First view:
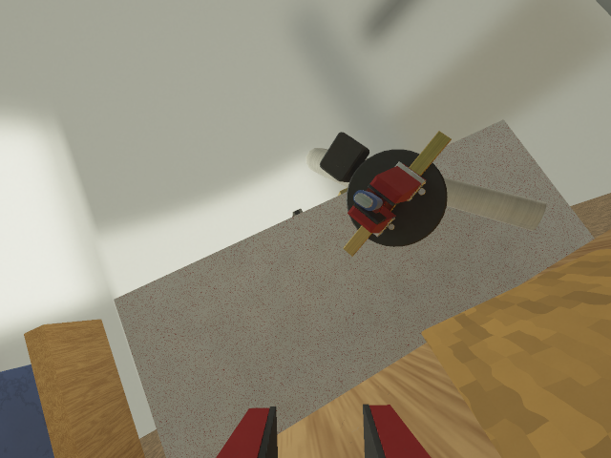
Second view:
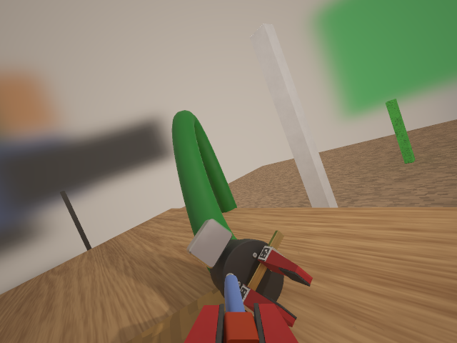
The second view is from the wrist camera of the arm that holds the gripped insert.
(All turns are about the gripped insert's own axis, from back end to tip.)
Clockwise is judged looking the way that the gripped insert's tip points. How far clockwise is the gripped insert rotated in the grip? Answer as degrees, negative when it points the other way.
5

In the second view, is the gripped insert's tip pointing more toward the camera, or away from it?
Away

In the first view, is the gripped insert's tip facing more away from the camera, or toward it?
Toward
